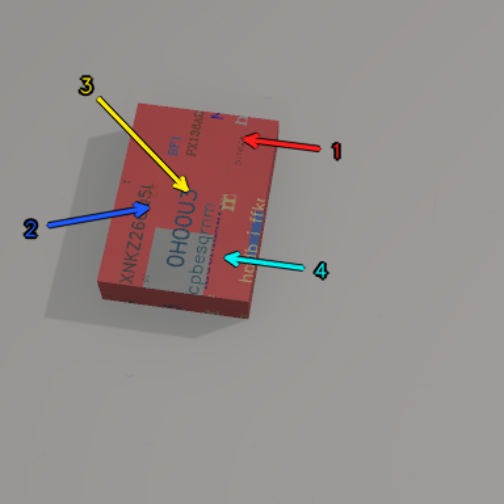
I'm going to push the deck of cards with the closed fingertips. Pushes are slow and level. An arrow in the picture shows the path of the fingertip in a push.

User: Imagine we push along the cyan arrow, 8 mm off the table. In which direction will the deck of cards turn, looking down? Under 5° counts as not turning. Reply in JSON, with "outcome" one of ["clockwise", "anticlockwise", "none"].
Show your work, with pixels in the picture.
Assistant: The push goes from (302, 267) to (226, 257).
In the picture, it goes mostly left.
The center of mass is at (192, 208).
The push's line passes below the center of mass.
Pushing left, below the center of mass, turns it clockwise.
Answer: {"outcome": "clockwise"}
